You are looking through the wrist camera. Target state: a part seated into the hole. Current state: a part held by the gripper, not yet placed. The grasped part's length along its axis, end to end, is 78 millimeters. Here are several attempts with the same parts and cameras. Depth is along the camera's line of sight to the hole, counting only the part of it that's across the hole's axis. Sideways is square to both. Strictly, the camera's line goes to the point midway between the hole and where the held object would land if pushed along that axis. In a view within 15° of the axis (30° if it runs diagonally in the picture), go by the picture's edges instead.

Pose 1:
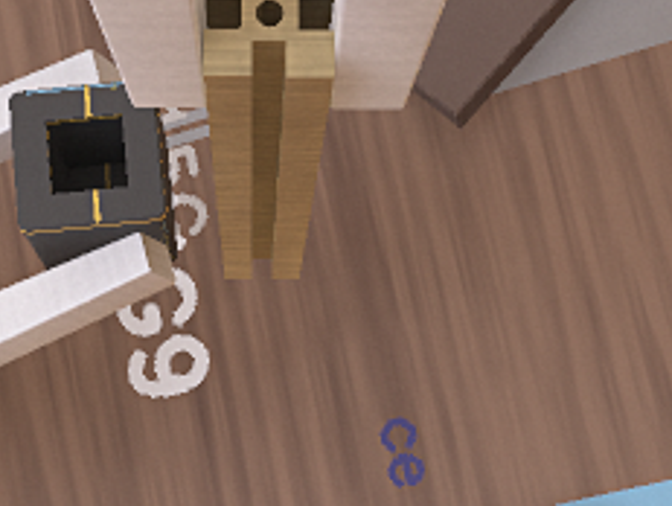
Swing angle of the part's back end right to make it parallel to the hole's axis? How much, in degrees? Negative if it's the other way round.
-0.1

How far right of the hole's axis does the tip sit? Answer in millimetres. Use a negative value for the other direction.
21

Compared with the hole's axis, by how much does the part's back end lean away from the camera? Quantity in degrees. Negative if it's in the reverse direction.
-3.6

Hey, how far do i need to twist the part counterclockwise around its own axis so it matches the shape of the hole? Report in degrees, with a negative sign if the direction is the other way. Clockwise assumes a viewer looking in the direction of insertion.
6.3

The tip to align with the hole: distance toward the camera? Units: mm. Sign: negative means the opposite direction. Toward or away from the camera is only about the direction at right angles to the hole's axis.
-21

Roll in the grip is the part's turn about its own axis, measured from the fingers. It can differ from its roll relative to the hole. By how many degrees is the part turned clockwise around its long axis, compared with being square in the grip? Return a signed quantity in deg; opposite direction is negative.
0.0
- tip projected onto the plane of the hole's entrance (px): (262, 256)

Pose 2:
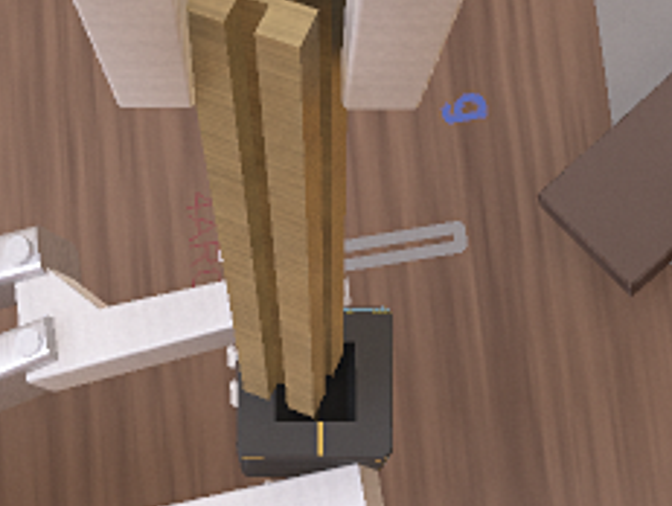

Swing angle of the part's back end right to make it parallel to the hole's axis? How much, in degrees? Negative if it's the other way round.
2.4

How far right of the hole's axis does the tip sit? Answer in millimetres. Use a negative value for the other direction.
-3

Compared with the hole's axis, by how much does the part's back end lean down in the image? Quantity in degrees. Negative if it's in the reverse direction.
-11.9

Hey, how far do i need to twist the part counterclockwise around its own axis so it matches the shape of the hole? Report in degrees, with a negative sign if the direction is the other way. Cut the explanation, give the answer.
22.8

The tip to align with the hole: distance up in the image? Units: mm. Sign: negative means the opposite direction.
-1

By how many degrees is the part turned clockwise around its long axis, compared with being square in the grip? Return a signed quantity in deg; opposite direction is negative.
23.0
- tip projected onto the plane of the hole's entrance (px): (293, 376)

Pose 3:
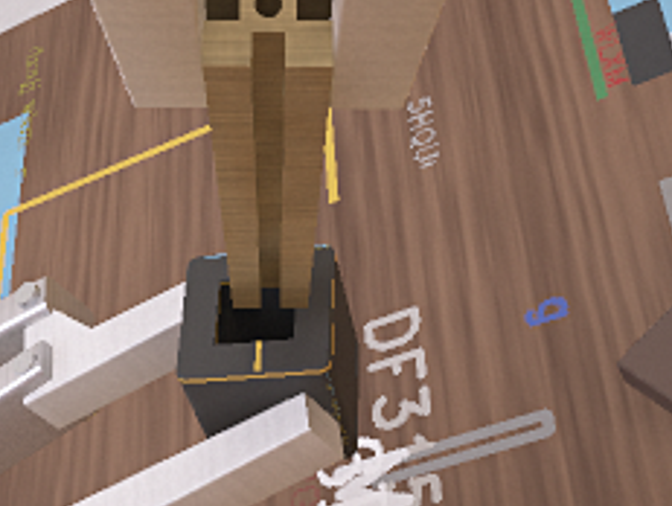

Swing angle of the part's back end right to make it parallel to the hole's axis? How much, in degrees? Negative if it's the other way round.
-4.2

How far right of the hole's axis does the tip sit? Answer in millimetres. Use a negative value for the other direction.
4

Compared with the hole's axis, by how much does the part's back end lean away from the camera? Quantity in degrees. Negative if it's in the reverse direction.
-26.0

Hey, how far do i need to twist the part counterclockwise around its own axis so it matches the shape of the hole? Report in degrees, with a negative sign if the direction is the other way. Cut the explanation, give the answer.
0.0

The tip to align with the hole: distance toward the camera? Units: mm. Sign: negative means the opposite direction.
3

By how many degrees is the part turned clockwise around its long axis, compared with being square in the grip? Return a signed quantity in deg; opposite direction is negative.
0.0
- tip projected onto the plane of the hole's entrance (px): (275, 286)

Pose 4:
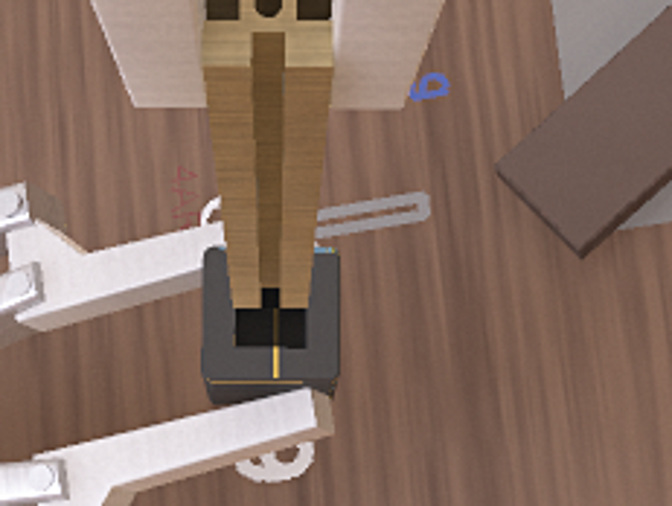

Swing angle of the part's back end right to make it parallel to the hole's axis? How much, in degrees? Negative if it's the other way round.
0.0

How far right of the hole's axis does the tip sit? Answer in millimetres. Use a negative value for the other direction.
0

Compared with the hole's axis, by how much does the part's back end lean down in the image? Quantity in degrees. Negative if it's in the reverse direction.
0.0

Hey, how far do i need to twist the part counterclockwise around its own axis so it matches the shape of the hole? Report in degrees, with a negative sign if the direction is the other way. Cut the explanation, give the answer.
0.0

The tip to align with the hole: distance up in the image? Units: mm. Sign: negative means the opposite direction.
0

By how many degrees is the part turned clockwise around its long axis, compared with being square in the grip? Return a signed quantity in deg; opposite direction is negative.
0.0
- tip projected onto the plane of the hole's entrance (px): (271, 312)

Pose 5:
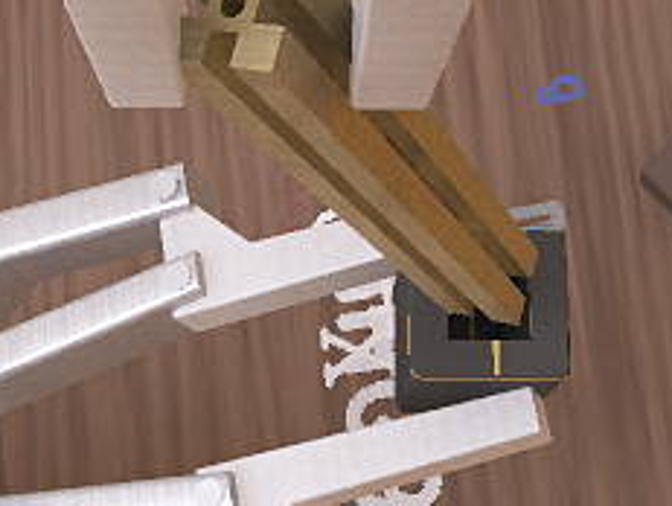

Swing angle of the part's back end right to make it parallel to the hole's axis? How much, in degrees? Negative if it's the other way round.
20.6

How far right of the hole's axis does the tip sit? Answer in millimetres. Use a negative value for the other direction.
-1

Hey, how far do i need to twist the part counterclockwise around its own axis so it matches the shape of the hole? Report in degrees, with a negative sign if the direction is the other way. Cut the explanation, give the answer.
17.0

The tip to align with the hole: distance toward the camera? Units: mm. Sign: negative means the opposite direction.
1

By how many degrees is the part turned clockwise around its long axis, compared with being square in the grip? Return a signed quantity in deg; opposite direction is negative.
16.9
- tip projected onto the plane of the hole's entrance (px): (487, 288)

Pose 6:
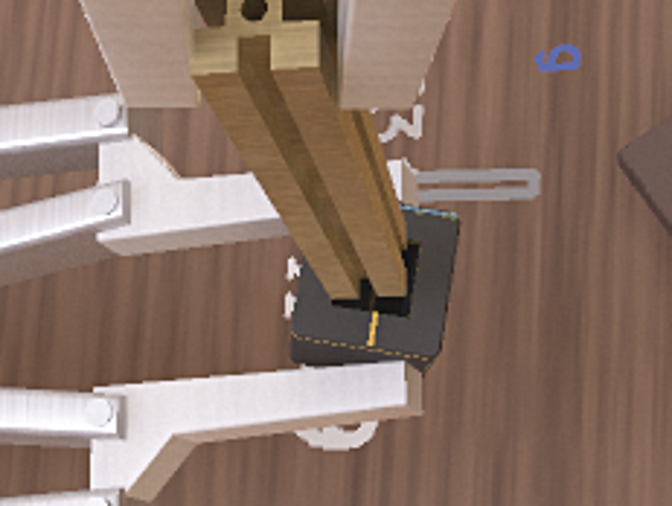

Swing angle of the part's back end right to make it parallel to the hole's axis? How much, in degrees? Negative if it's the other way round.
10.1

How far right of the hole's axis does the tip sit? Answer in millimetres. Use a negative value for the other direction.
-1

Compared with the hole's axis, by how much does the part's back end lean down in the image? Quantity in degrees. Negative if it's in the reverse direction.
-0.9

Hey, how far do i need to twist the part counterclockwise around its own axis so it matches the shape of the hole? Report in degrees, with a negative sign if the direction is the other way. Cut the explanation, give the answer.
-9.0

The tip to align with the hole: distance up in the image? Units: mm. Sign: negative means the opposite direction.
0

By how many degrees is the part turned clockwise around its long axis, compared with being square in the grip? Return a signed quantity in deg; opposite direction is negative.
0.1
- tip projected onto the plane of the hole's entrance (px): (365, 271)

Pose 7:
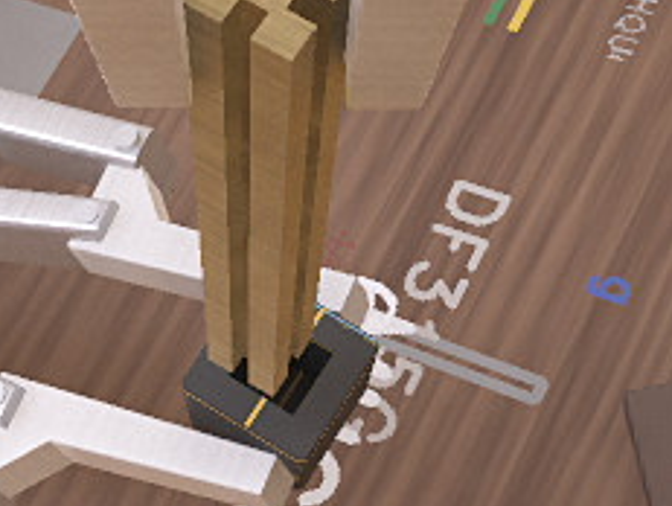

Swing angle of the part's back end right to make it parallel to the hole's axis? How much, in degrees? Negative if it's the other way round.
-0.4

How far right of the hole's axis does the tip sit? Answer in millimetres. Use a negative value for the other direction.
-3

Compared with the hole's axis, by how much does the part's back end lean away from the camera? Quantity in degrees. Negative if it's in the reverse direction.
4.7

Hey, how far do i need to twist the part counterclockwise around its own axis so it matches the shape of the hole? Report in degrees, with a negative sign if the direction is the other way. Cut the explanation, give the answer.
-0.7

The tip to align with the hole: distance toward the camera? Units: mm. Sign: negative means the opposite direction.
-1

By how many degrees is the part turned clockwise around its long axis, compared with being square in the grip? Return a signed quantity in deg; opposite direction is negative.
31.3
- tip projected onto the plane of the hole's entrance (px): (260, 369)

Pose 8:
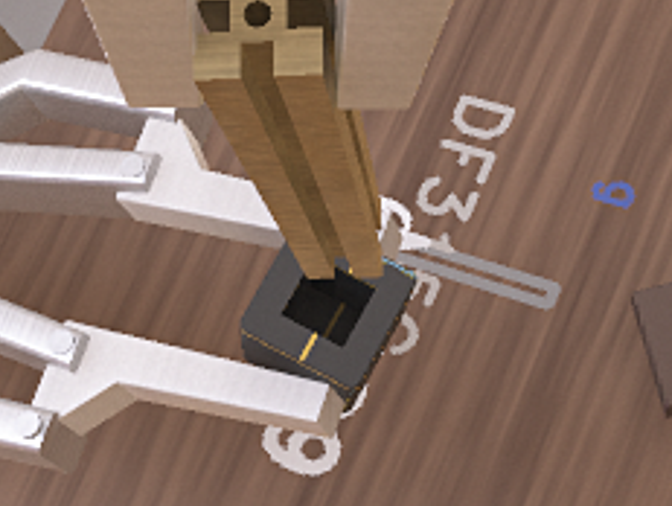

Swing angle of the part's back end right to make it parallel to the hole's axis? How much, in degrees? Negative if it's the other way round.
7.9

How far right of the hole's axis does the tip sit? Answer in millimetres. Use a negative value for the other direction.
1

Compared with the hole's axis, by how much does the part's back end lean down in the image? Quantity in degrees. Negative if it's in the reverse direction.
3.5

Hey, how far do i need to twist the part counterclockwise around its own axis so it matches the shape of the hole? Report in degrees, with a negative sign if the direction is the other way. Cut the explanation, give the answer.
-28.5

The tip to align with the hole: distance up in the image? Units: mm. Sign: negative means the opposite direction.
-2

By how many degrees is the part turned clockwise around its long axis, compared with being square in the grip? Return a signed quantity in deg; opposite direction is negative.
-0.2
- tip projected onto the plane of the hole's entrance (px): (335, 289)
